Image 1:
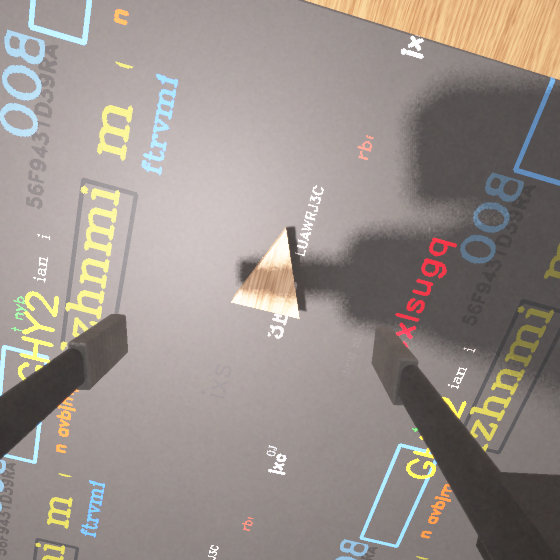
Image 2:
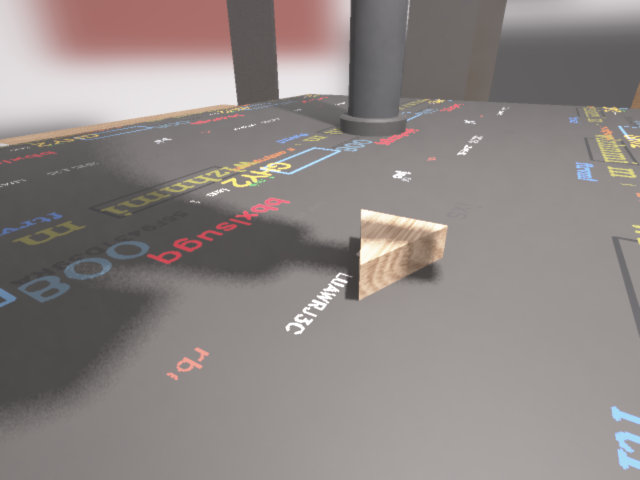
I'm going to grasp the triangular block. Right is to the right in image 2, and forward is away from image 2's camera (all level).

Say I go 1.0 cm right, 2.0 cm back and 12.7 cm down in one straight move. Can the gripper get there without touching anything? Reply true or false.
false
